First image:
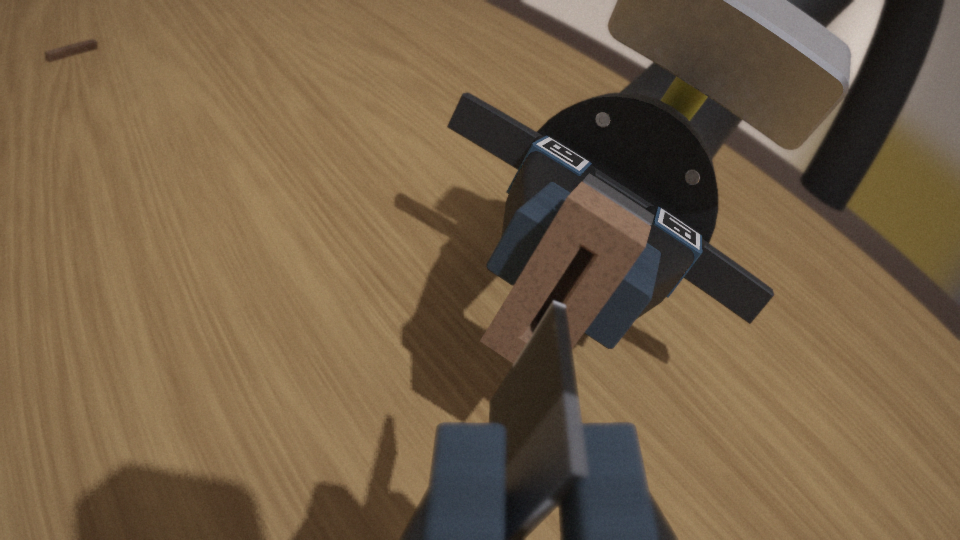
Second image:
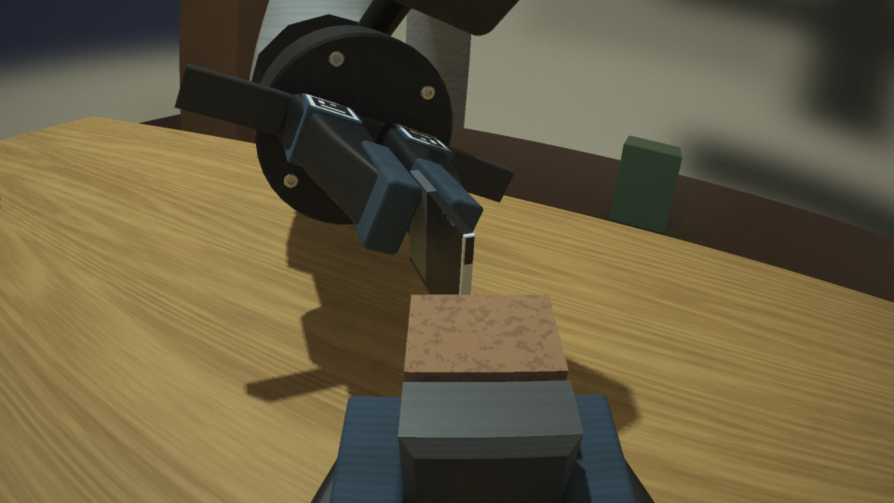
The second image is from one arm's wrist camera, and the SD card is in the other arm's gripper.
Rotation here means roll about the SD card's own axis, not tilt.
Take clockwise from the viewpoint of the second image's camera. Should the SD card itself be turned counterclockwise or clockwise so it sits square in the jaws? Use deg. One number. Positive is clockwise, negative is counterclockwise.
23.9
